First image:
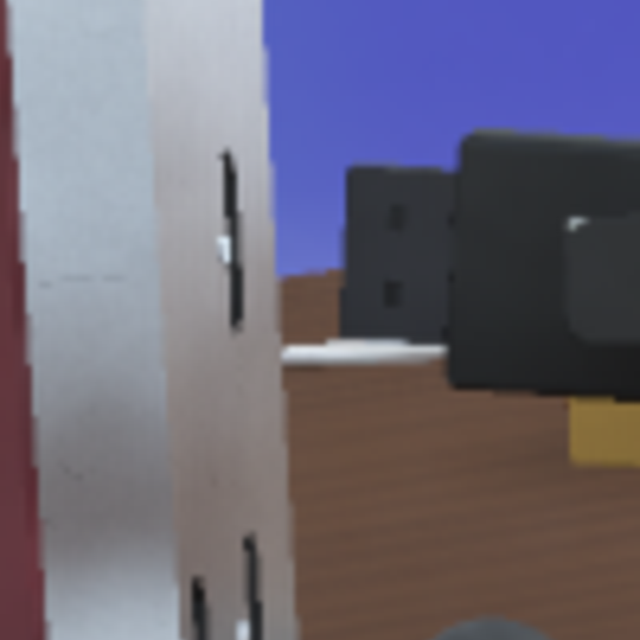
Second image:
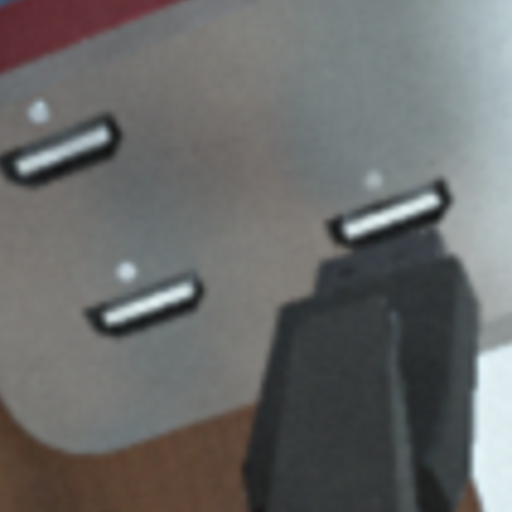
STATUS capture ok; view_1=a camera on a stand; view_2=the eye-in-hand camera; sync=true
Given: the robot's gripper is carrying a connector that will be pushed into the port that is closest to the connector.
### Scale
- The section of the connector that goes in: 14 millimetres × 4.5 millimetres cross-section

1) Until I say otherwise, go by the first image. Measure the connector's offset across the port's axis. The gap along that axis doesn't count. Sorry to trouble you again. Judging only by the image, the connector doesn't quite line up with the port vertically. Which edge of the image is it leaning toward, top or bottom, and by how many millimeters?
Bottom, 0.9 mm
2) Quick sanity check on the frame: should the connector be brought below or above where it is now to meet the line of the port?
Above
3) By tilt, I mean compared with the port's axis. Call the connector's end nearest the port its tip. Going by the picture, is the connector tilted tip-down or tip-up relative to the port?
tip-up
